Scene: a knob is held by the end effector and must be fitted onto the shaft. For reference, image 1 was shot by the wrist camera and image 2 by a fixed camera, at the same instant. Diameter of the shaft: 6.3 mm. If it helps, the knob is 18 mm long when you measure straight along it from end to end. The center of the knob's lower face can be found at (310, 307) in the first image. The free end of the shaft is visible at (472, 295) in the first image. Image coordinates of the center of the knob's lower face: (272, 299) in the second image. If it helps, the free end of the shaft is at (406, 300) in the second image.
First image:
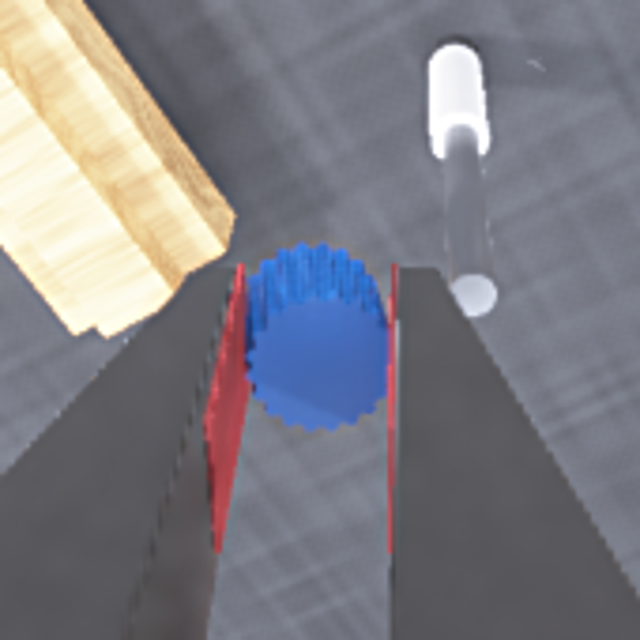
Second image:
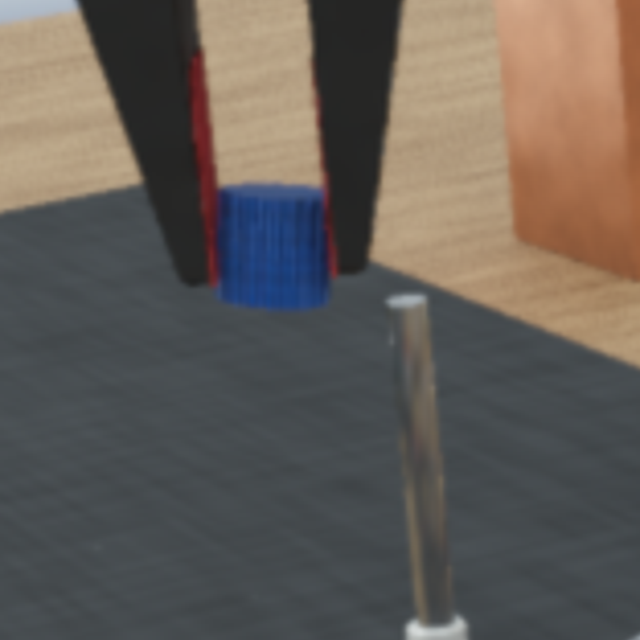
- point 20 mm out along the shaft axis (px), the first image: (479, 372)
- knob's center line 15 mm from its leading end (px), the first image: (320, 355)
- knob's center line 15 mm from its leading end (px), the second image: (276, 207)
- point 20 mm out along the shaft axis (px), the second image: (395, 179)
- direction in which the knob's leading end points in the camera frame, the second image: [-0.04, 0.98, 0.21]
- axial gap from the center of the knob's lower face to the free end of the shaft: 2 mm
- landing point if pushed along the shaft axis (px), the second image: (273, 312)
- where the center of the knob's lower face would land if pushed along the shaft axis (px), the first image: (311, 299)

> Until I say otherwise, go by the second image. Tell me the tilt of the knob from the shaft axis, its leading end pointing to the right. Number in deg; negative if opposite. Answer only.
-9

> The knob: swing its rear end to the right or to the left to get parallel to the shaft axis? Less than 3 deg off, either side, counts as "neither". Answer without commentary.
left

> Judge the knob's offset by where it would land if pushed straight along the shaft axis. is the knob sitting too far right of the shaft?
no

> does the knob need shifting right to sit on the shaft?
yes

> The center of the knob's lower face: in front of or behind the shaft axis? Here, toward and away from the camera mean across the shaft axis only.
behind

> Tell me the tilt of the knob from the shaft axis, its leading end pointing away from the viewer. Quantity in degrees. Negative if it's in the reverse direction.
-4

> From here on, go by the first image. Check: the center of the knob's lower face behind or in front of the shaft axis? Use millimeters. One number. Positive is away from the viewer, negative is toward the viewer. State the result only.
1

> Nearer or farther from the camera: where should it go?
nearer

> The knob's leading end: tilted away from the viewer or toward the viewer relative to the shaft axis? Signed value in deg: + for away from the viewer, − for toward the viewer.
5

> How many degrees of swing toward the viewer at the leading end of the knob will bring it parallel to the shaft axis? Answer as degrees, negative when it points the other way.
5
